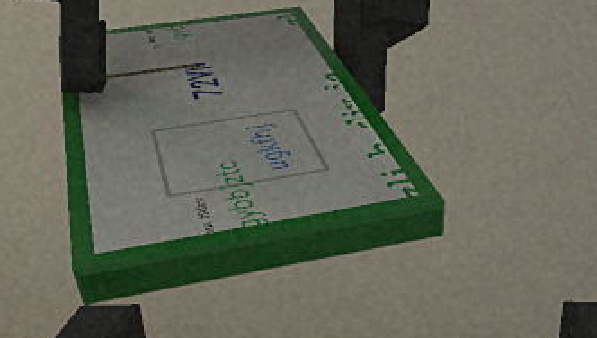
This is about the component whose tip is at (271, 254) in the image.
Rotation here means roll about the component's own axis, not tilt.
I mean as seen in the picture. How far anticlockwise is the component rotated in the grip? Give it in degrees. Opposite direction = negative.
14.7
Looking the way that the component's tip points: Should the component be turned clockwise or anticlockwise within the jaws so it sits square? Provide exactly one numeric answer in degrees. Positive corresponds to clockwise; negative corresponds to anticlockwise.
-14.7
